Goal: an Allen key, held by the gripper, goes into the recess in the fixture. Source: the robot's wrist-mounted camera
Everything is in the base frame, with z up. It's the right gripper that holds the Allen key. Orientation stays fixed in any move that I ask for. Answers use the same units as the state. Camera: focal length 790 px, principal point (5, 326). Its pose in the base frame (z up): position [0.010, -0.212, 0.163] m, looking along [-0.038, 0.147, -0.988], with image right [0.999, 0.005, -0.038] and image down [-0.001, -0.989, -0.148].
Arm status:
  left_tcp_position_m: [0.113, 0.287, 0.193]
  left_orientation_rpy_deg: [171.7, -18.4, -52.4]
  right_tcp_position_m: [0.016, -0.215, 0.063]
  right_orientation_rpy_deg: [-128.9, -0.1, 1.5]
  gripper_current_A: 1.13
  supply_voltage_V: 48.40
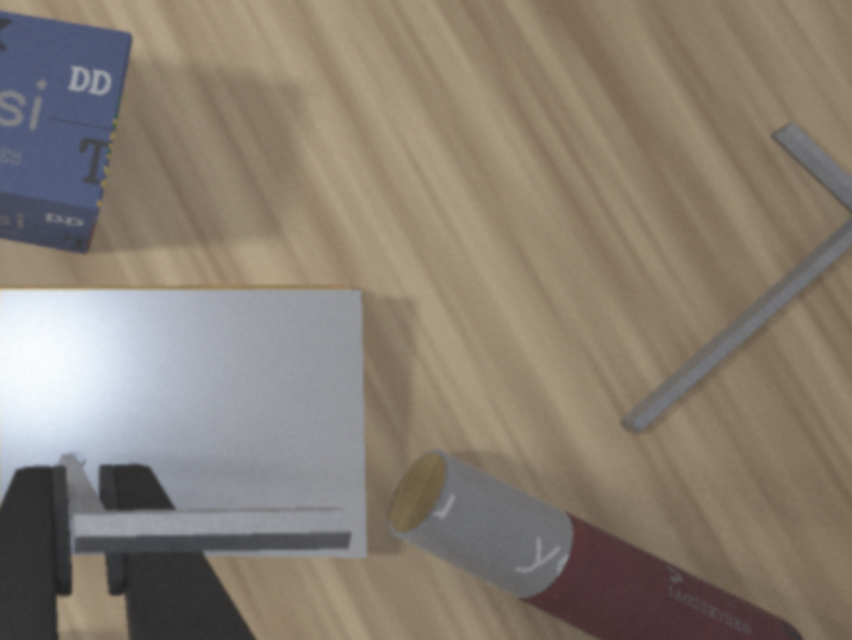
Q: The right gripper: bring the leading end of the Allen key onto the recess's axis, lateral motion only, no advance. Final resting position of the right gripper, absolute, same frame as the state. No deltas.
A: [0.018, -0.216, 0.063]
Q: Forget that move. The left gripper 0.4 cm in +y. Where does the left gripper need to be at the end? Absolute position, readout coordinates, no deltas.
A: [0.113, 0.291, 0.193]
